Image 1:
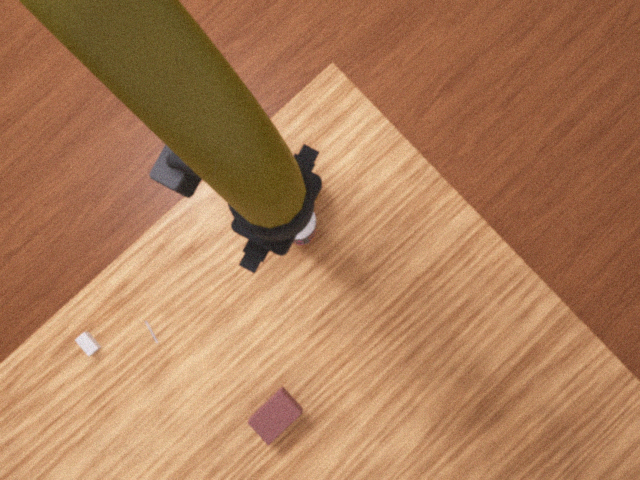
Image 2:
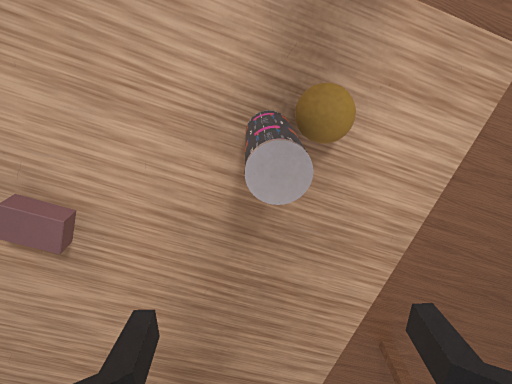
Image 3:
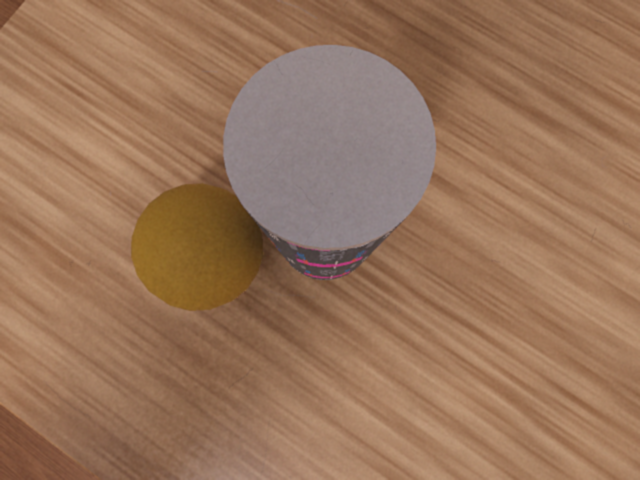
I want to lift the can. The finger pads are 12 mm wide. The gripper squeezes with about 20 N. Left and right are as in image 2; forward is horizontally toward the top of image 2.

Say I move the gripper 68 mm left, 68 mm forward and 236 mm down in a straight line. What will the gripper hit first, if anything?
Nothing
